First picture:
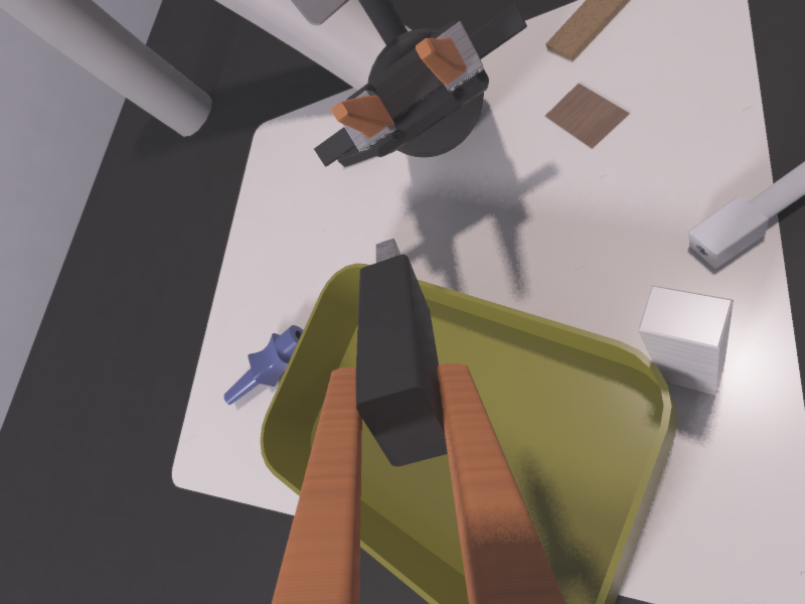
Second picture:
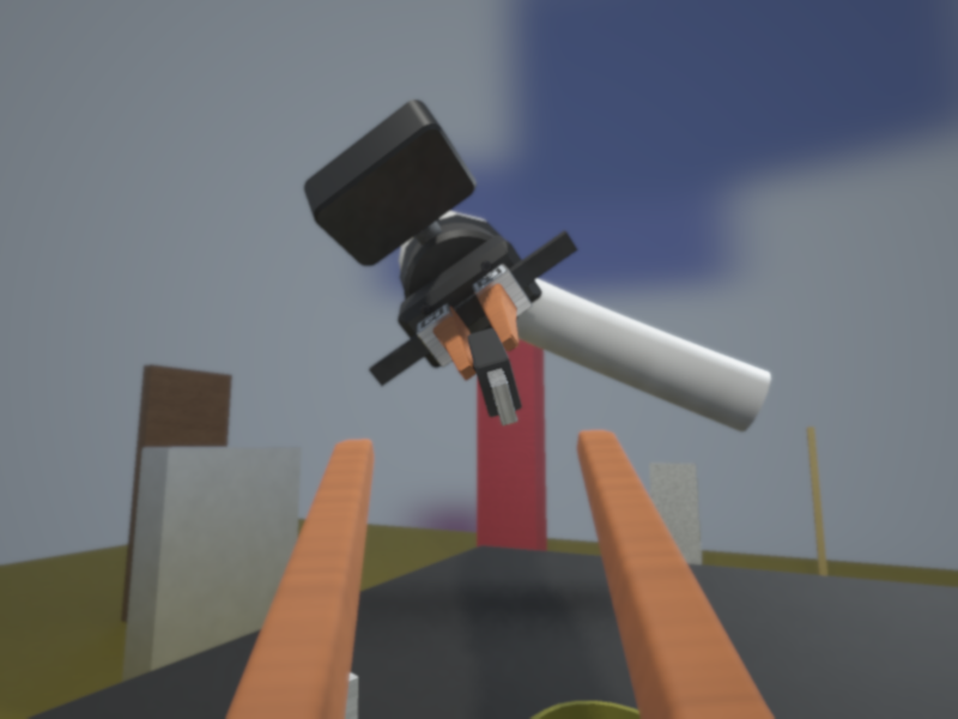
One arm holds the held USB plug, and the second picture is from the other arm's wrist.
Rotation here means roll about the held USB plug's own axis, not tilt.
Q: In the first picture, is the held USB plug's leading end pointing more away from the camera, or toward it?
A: away

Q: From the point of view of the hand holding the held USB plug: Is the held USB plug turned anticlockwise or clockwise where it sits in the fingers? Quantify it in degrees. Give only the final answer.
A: anticlockwise, 19.4°
